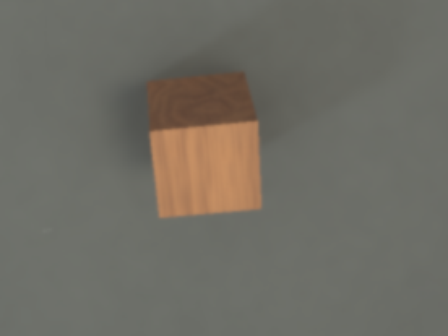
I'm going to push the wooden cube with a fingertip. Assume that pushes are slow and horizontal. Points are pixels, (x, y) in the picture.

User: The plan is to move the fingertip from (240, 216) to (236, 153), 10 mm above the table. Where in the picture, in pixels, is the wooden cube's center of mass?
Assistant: (202, 143)

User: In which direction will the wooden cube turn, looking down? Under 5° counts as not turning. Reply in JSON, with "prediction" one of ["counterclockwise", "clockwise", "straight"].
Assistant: {"prediction": "counterclockwise"}
